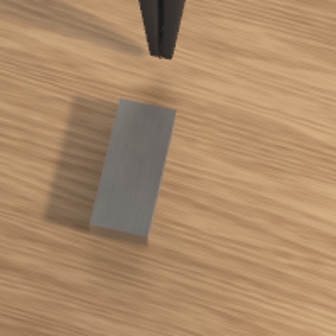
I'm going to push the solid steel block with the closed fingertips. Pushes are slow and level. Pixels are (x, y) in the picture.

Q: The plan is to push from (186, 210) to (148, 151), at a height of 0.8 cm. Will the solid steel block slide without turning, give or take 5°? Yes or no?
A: No
